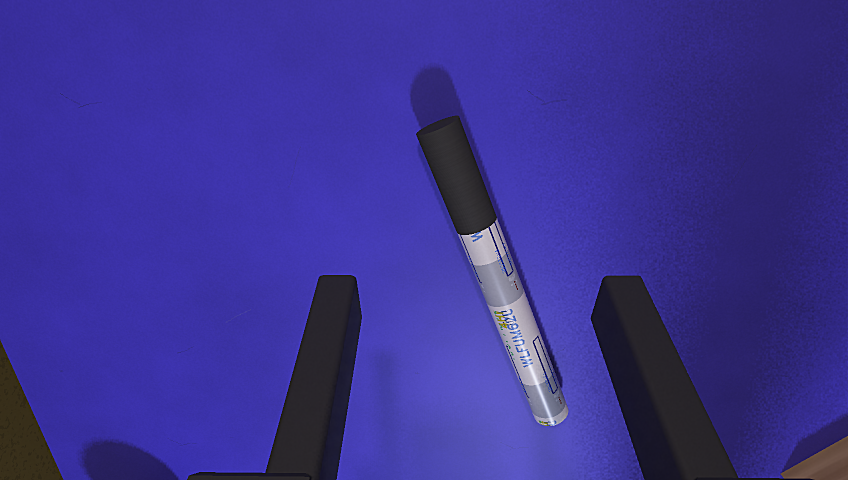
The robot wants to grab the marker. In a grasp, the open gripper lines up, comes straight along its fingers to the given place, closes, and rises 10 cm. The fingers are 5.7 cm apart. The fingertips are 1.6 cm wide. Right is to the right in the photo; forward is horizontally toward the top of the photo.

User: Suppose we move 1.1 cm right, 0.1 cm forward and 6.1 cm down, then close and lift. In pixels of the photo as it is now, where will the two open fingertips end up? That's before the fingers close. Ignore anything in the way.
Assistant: [414, 206] and [573, 206]

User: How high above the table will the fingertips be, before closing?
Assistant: 1.4 cm

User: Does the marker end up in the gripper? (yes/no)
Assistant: no
